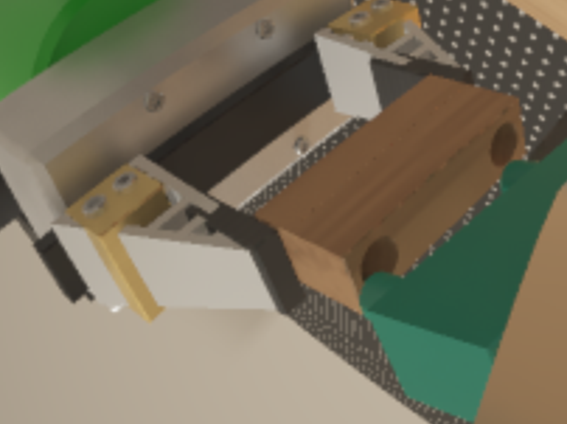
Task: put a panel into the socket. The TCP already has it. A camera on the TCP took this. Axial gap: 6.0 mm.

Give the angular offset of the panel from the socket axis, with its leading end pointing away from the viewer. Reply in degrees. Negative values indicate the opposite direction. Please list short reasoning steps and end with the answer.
If it were straight, the panel would be seen about 56° from end-on
It's seen about 46° from end-on
Its tail end leans 56 - 46 = 10° toward the viewer, so its leading end points away from the viewer
Answer: 10
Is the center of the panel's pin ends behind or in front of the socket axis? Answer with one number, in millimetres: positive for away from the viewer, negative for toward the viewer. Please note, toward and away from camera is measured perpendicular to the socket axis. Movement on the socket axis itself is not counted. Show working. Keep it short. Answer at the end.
Leading end at x=449, y=234, socket at x=446, y=198
Gap along the axis ≈ 6.0 mm
Pushed straight in, it lands at x=424, y=223
Its miss has a component of 12.1 px toward the viewer
Scale that way ≈ 3.18 px/mm
Offset = 12.1 / 3.18 = 3.8 mm
Answer: -3.8
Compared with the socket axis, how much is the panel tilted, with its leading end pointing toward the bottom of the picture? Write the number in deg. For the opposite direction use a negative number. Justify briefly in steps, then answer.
Leading end at x=449, y=234
10 mm back along its center line: x=491, y=242
If it were straight, that would be at x=494, y=252
The difference has a component of 8.2 px toward the top of the picture
At about 5.93 px/mm, that's 8.2 / 5.93 = 1.4 mm
Its tail end leans asin(1.4 / 10) = 8° that way, so its leading end points toward the bottom of the picture
Answer: 8
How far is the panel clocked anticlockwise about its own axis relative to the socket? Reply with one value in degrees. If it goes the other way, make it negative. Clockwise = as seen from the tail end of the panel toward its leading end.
-5
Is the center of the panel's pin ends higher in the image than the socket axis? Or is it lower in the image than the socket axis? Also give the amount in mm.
5.7 mm lower
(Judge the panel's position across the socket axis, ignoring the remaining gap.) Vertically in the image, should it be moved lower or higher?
Higher
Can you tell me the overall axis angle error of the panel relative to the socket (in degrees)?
13
